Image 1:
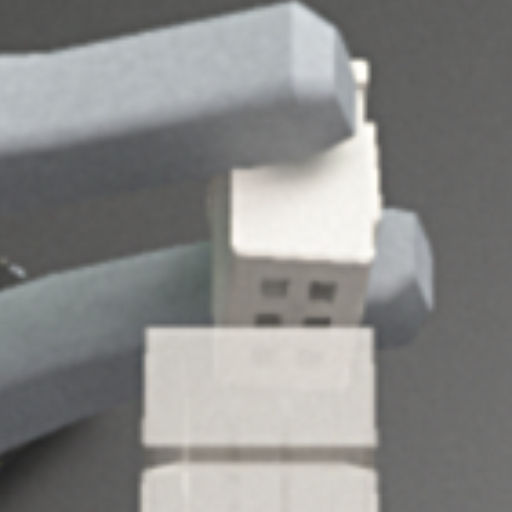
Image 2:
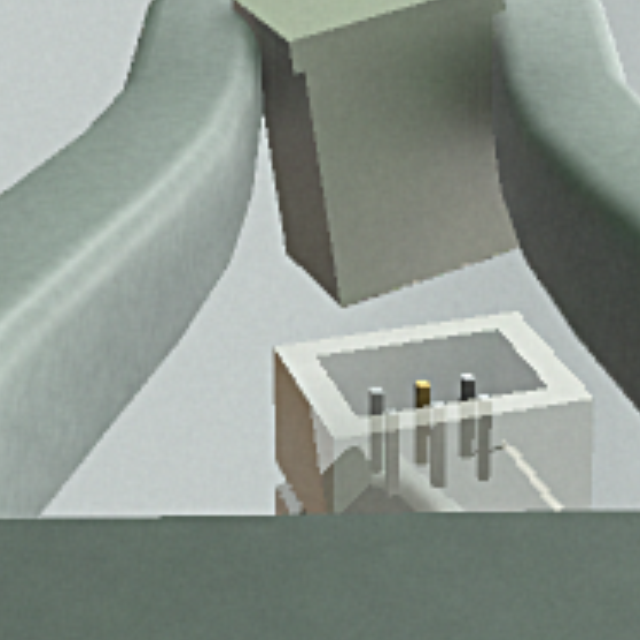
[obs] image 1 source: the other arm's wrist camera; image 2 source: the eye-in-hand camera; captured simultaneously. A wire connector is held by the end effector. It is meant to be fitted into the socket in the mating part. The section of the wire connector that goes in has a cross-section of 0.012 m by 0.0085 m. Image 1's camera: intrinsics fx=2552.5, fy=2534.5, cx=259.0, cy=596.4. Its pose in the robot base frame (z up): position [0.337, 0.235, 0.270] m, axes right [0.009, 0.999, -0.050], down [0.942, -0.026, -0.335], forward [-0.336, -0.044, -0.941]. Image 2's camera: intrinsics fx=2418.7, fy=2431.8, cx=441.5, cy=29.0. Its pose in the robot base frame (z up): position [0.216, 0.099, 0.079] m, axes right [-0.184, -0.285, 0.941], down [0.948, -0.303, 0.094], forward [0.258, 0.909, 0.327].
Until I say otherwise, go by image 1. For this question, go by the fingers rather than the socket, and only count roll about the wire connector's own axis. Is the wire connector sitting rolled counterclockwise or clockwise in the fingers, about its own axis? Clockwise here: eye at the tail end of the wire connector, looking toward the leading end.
counterclockwise
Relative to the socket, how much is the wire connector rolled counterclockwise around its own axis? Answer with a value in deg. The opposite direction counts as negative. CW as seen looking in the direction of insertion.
+6
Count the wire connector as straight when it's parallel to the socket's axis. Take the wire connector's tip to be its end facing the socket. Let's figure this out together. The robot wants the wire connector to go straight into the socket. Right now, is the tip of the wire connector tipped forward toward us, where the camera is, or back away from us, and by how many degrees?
Forward toward us, 8 degrees.
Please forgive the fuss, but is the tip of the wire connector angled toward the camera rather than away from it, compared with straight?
Yes
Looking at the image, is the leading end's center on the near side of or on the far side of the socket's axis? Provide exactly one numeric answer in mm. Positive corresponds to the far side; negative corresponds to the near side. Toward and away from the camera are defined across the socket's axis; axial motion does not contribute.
+1.2
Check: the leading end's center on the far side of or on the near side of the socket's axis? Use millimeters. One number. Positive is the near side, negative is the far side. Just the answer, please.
-1.2
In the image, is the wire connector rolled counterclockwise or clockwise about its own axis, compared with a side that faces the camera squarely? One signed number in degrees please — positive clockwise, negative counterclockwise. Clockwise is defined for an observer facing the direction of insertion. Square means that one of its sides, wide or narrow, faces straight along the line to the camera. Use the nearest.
-9
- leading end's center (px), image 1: [292, 324]
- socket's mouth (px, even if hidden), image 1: [259, 409]
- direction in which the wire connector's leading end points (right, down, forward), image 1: [0.02, 0.78, -0.62]
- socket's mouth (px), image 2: [430, 371]
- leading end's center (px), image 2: [402, 254]
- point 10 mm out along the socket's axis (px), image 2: [431, 220]
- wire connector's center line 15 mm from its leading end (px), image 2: [370, 27]
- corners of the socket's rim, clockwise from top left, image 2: [314, 355], [498, 328], [549, 388], [357, 418]
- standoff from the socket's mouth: 7.2 mm
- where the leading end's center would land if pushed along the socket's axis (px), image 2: [402, 360]
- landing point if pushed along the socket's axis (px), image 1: [292, 420]
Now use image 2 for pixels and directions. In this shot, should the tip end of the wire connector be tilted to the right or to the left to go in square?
It should be tilted to the left.
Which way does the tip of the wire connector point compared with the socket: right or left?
Right
